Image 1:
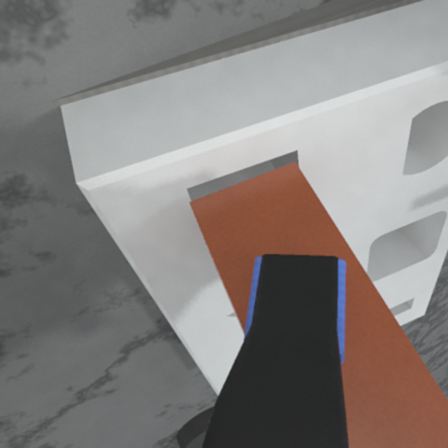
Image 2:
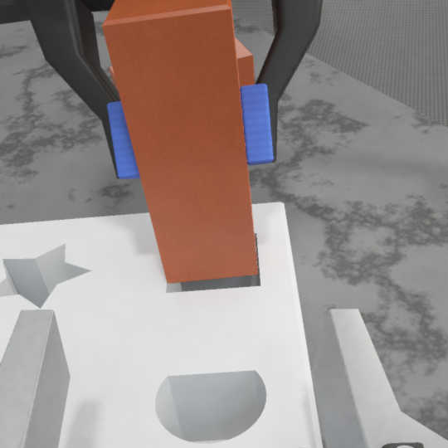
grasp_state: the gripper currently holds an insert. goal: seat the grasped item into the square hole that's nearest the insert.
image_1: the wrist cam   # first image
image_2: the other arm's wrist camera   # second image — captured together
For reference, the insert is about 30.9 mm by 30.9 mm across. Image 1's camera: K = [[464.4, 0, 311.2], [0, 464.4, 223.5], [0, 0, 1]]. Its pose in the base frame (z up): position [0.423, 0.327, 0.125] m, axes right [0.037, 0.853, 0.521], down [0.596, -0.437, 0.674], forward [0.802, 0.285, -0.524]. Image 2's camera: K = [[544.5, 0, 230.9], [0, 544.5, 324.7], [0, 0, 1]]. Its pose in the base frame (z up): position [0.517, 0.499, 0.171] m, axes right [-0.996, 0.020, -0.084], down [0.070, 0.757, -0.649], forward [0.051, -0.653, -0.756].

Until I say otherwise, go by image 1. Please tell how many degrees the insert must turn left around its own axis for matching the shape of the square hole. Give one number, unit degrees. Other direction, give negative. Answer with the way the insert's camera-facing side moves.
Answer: 0
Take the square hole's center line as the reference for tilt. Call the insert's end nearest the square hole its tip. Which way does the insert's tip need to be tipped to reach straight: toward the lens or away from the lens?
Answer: Away from the lens, by 2°.
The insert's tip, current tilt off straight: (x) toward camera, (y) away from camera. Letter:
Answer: x
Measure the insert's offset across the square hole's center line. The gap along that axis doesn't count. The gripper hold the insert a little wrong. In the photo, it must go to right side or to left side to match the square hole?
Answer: Right side
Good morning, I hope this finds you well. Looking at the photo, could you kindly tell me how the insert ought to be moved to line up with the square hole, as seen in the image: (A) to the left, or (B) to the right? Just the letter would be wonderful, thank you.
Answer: B
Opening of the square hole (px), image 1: (251, 205)
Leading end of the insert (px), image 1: (250, 213)
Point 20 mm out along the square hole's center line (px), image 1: (276, 255)
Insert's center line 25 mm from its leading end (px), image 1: (284, 279)
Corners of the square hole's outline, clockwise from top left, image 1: (186, 188), (297, 149), (303, 219), (211, 254)
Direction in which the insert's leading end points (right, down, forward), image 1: [-0.44, -0.73, 0.53]
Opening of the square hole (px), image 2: (213, 261)
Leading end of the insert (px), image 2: (212, 253)
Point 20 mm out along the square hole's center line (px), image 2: (207, 212)
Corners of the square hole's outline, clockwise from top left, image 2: (172, 239), (256, 233), (260, 286), (165, 293)
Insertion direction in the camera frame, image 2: [0.09, 0.73, 0.67]
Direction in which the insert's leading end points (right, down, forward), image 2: [0.11, 0.72, 0.69]
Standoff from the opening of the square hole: 2.5 mm
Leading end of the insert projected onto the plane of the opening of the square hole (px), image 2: (213, 259)
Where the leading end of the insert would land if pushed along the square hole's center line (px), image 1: (247, 207)
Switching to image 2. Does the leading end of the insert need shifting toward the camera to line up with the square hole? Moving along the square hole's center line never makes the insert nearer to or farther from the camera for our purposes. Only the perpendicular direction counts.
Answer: Yes
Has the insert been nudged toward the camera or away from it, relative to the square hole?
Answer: Away from it
